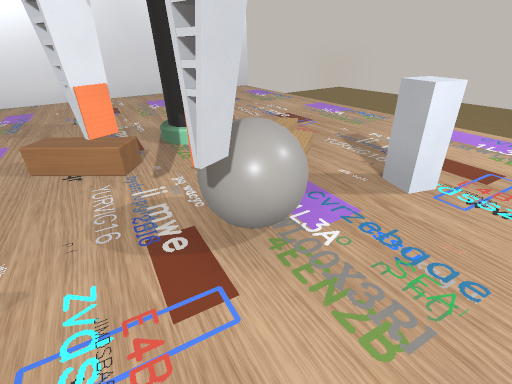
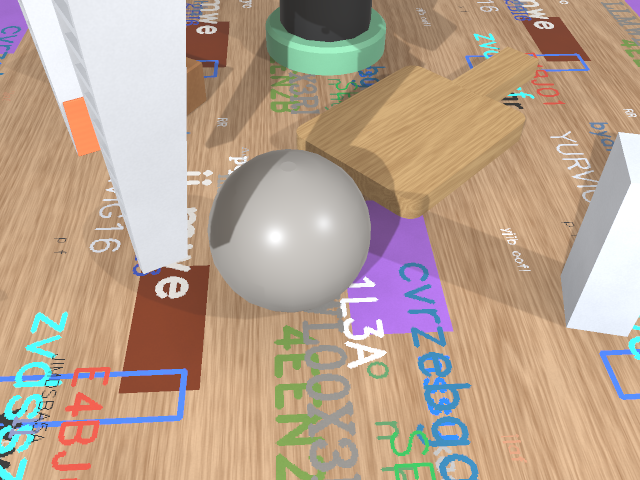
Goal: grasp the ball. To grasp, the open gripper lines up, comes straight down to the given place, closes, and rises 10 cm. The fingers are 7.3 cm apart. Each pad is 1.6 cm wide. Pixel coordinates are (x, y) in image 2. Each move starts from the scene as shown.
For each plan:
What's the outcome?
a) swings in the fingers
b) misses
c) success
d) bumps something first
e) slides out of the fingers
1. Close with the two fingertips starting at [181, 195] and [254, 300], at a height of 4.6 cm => e
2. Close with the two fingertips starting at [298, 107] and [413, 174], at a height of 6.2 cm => b
